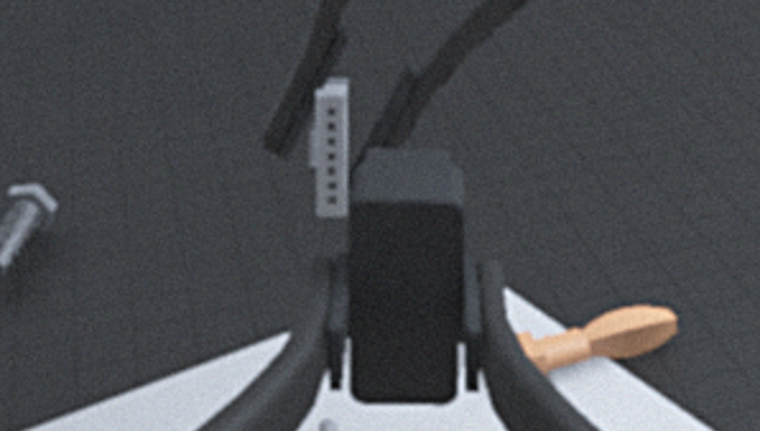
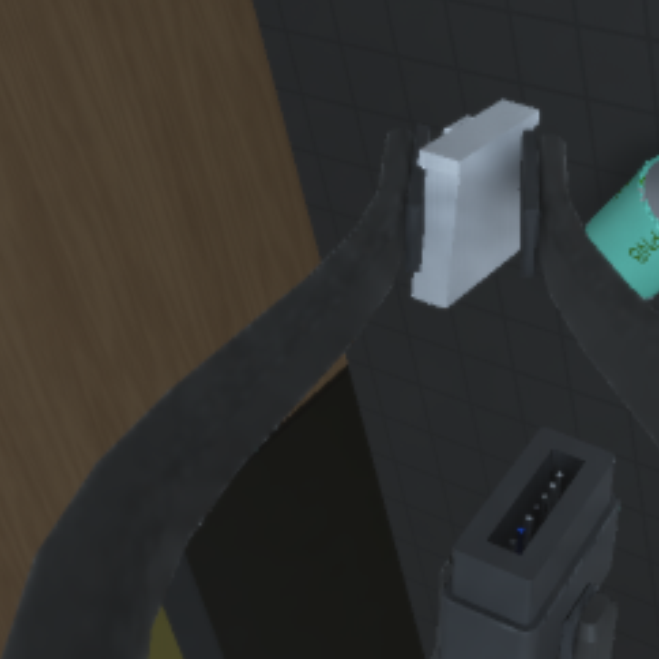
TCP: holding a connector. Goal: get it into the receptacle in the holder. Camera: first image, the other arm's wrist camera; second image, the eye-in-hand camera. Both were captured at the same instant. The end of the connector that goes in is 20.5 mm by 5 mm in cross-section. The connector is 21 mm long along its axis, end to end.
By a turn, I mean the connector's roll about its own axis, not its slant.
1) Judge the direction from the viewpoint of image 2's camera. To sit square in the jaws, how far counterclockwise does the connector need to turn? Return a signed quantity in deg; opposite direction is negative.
27.3
